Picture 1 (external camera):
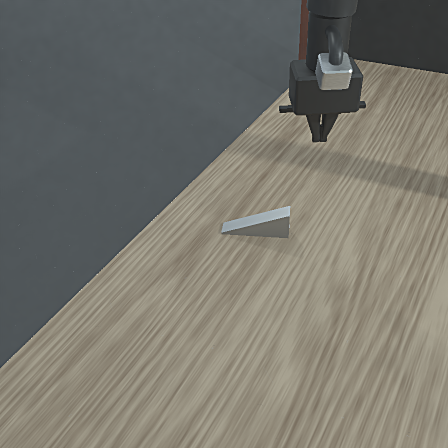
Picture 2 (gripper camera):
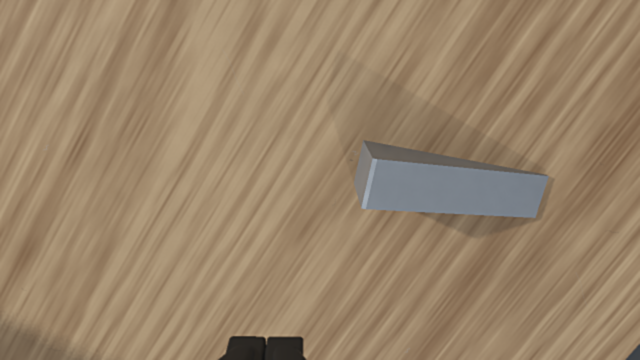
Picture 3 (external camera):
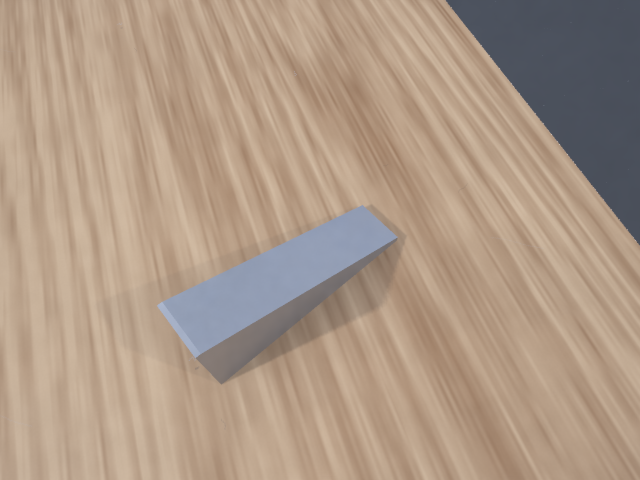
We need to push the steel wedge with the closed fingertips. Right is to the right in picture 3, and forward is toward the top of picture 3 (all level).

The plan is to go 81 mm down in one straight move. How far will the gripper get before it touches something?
All the way
